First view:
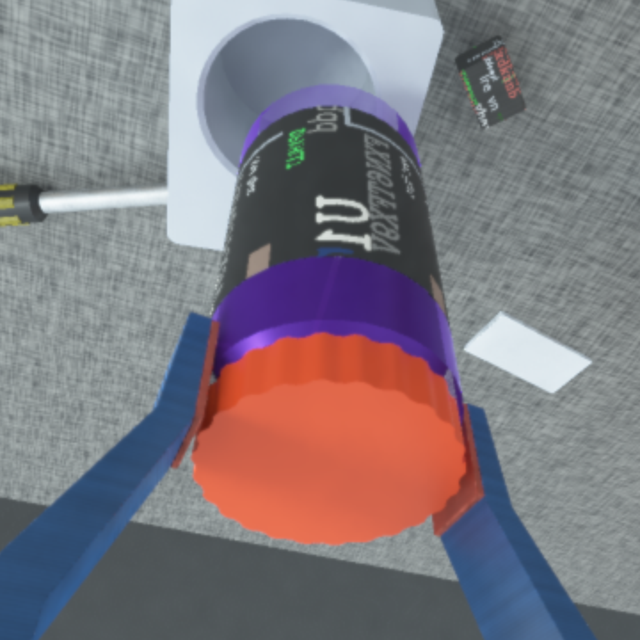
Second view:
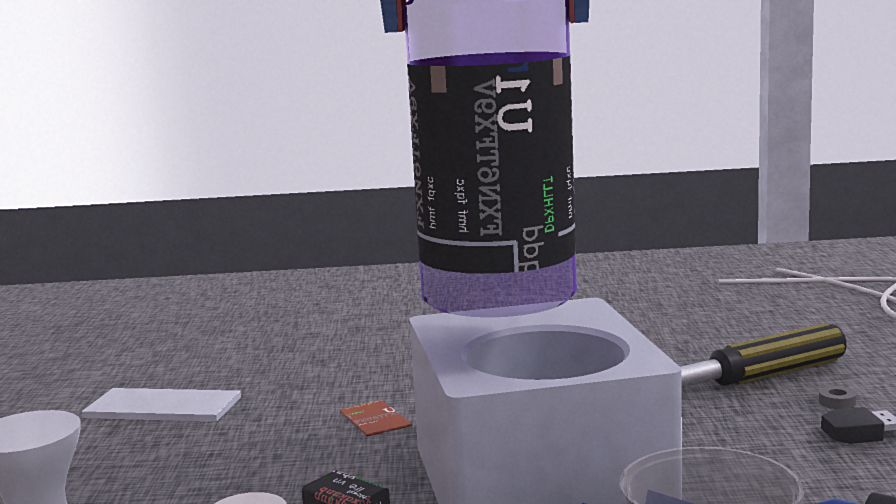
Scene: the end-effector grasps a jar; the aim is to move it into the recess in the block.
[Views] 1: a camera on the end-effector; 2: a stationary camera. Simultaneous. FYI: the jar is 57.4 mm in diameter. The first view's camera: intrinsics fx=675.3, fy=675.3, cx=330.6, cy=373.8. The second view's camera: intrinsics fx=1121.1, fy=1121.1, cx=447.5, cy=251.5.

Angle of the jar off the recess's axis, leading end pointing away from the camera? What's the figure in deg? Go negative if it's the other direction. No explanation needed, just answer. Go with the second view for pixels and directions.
0
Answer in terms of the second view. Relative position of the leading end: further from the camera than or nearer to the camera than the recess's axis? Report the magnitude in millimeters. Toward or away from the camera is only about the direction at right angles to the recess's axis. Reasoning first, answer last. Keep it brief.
The second view: leading end at (499,295), recess at (544,350)
The first view: leading end at (329,170), recess at (290,113)
Let g be the gap along the axis, d the offset away from the second view's camera, and s the offset to the right in the second view
s ≈ -16.1 mm
In the second view it looks 20.4 mm out along the axis: 0.95 g + 0.32 d + 0.01 s = 20.4
In the first view it looks 15.5 mm out along the axis: 0.42 g + 0.87 d - 0.25 s = 15.5
Solving: g = 20.5 mm, d = 3.3 mm
=> further, 3.3 mm
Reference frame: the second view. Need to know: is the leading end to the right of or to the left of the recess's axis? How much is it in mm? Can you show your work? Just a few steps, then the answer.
Leading end at (499,295), recess at (544,350)
Gap along the axis ≈ 20.6 mm
Pushed straight in, it lands at (501,348)
Its miss has a component of 43.3 px to the left
Scale that way ≈ 2.69 px/mm
Offset = 43.3 / 2.69 = 16.1 mm
=> left, 16.1 mm
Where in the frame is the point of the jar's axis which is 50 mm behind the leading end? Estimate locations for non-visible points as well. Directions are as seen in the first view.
(329,262)
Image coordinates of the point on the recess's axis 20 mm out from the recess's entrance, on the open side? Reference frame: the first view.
(287,142)
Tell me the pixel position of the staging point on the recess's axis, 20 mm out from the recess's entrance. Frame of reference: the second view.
(543,298)
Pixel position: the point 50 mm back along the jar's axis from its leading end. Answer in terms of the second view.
(493,162)
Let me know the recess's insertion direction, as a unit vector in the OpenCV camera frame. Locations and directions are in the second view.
[0.05, 0.97, 0.24]
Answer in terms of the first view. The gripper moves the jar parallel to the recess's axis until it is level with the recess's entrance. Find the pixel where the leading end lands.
(330,140)
